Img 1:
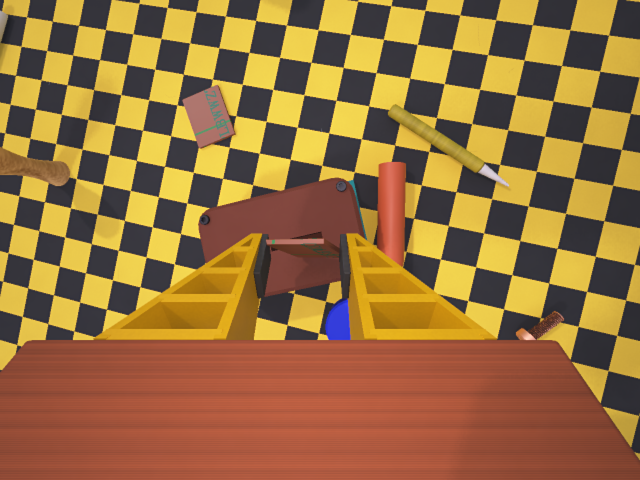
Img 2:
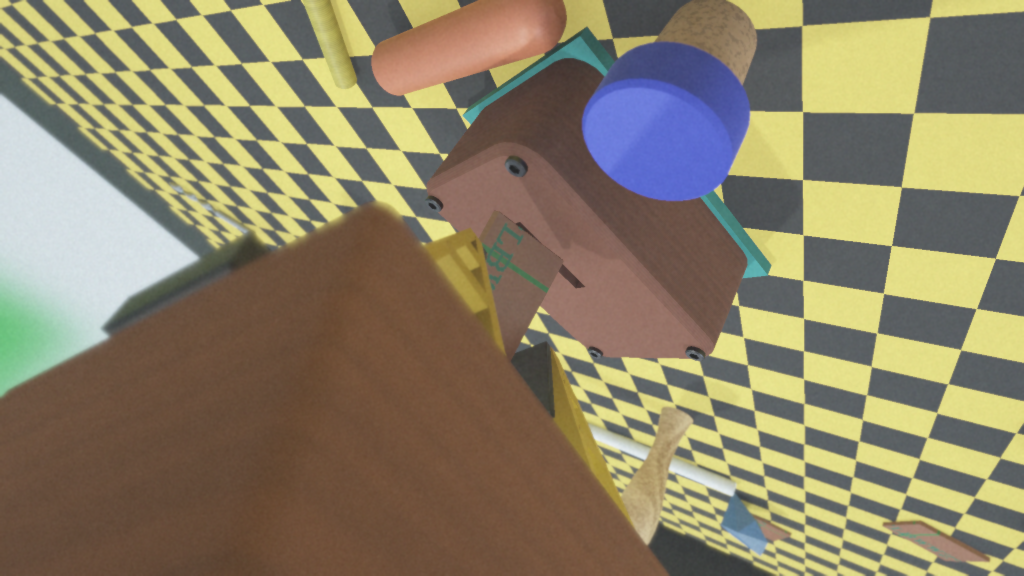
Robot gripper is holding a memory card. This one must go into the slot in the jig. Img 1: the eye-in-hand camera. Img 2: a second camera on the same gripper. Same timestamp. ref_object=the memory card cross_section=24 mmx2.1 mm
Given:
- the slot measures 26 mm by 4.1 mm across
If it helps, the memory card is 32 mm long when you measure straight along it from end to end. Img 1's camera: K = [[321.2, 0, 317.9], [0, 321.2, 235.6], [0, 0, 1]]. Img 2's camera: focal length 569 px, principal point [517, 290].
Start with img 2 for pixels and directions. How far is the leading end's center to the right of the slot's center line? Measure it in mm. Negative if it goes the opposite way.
-6
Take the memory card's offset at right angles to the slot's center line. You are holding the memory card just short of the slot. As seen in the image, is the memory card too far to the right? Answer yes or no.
No
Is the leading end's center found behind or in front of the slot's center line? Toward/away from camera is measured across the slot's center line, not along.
in front
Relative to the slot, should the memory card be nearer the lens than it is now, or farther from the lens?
Farther
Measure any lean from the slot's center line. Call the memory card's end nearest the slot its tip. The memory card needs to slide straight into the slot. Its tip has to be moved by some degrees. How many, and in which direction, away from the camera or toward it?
18.8 degrees, away from the camera.
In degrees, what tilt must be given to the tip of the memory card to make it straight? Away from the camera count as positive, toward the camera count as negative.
+18.8°
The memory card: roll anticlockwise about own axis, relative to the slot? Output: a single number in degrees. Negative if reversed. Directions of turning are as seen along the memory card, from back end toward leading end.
-13.1
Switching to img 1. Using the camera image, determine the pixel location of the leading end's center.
[322, 255]
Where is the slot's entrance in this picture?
[296, 241]
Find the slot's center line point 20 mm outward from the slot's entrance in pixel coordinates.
[287, 242]
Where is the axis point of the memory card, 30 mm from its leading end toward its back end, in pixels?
[295, 242]
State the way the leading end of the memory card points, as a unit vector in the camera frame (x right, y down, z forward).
[0.35, 0.22, 0.91]
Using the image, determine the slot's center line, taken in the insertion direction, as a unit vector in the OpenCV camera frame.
[0.12, 0.00, 0.99]
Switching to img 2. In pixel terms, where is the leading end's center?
[531, 236]
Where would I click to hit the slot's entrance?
[549, 256]
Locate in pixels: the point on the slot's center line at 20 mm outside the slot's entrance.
[512, 318]
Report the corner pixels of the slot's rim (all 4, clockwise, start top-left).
[510, 224], [519, 221], [585, 287], [575, 288]
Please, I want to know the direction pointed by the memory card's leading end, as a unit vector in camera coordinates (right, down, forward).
[0.47, -0.88, 0.09]
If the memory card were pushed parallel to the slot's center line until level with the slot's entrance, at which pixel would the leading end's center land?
[541, 220]
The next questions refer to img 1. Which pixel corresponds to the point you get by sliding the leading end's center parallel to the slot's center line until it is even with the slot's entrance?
[323, 254]
